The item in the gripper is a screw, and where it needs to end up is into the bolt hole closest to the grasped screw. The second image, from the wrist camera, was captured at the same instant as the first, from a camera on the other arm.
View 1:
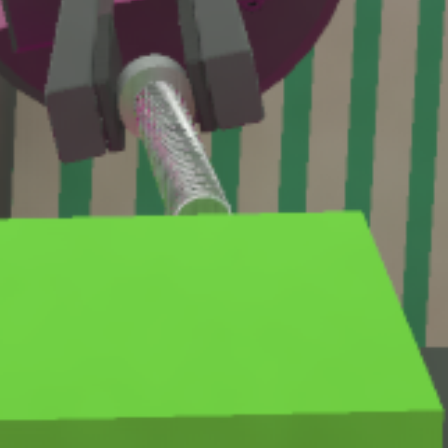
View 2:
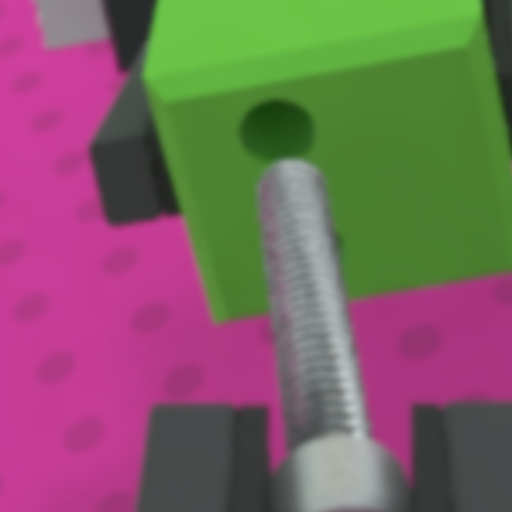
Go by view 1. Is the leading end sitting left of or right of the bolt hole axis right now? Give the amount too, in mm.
left, 1.5 mm
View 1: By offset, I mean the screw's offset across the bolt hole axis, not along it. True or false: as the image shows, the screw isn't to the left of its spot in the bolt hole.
False
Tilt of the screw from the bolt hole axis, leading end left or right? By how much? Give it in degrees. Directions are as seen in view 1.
right, 6°
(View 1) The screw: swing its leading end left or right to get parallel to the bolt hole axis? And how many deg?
left, 6°
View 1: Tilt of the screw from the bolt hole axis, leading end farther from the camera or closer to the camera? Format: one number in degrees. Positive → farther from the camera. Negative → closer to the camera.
-1
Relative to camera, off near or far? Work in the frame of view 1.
Near
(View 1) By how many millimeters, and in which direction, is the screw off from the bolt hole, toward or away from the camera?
0.8 mm toward the camera
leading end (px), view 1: [203, 224]
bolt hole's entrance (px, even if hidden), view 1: [228, 283]
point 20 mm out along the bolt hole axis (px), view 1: [213, 188]
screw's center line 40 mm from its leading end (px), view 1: [153, 92]
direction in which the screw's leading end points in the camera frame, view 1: [0.11, 0.15, -0.98]
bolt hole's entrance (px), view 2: [277, 132]
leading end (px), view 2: [291, 188]
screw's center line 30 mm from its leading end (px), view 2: [328, 435]
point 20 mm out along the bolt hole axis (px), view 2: [271, 265]
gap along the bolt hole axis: 10.4 mm
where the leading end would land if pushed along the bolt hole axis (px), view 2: [292, 124]
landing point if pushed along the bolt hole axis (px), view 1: [209, 277]
